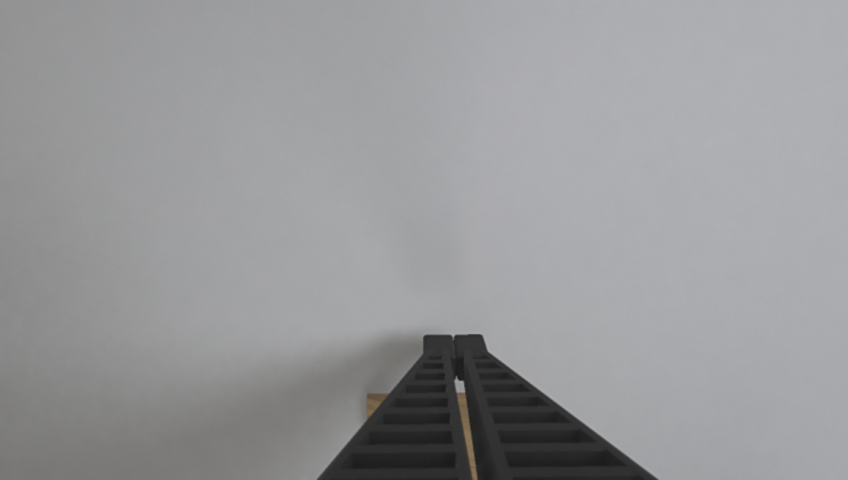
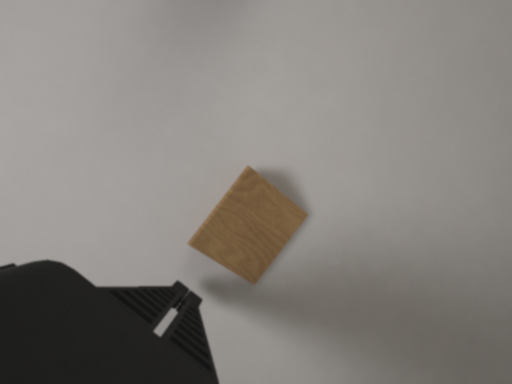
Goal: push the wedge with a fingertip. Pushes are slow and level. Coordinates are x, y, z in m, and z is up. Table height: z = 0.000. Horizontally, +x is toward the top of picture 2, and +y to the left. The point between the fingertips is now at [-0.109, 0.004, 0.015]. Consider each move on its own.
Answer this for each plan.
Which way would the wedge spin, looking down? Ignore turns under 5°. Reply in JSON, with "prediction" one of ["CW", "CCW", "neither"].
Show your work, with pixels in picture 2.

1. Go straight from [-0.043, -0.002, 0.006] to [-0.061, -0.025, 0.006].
Center of mass: [243, 221]
Path: [200, 187] to [236, 215]
The line of the push goes through the center of mass.
That leaves almost no lever to turn it.
Answer: {"prediction": "neither"}

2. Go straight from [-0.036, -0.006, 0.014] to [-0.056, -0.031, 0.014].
Center of mass: [243, 221]
Path: [203, 175] to [244, 207]
Looking along the push, its line passes 0.007 m left of the center of mass.
Pushing on the left turns it clockwise.
Answer: {"prediction": "CW"}
